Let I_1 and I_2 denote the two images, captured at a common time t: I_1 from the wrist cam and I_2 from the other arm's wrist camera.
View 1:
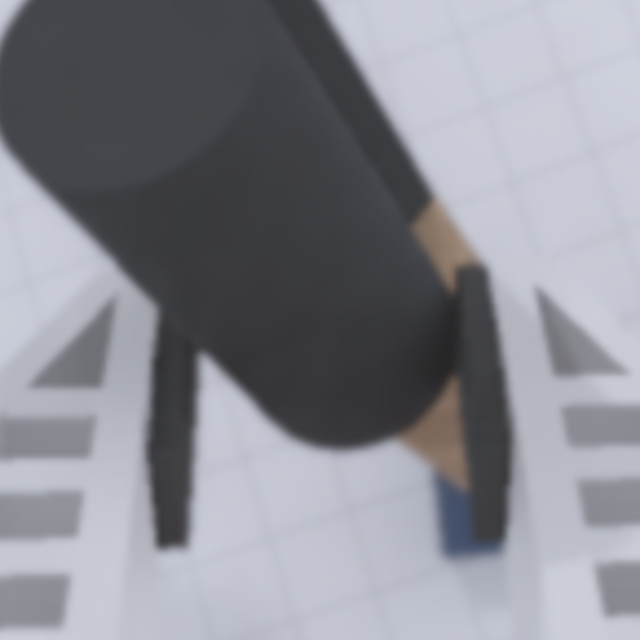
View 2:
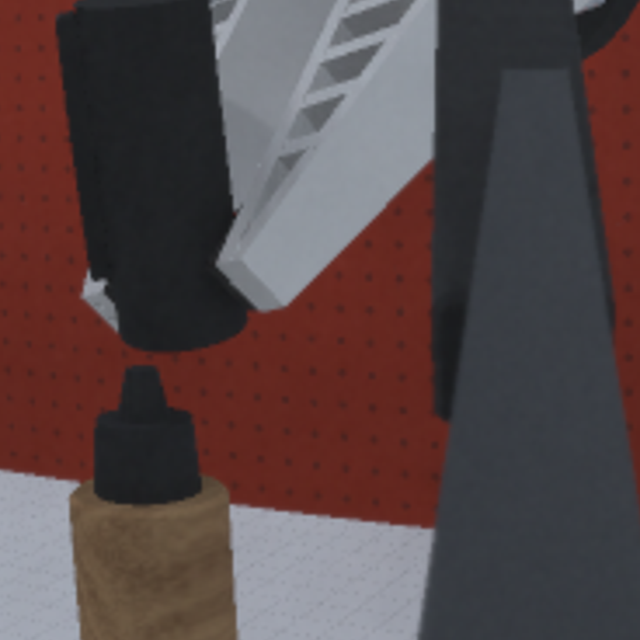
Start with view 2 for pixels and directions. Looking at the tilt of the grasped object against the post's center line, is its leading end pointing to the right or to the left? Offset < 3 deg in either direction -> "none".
Right

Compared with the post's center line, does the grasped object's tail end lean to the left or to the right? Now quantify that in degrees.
Left, 6 deg

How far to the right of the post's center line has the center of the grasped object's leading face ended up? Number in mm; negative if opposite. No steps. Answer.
5

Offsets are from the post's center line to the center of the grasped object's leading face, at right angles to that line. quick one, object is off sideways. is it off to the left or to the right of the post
to the right

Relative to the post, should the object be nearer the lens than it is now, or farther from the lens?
Nearer

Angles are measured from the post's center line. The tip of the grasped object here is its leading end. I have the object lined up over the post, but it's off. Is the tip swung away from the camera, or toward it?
Away from the camera.

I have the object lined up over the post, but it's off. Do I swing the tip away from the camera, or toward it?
Toward the camera.
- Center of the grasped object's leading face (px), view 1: (354, 346)
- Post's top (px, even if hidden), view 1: (289, 207)
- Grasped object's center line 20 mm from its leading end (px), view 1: (255, 222)
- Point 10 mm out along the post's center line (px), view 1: (250, 168)
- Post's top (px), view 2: (141, 368)
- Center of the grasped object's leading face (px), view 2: (184, 329)
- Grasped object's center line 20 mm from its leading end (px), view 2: (161, 167)
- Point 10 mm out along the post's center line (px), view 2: (137, 280)
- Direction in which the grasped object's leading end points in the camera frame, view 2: [0.07, 0.98, 0.21]
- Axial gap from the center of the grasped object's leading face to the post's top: 2 mm
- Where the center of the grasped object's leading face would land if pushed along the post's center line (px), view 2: (185, 348)
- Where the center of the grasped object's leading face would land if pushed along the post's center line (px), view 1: (361, 353)
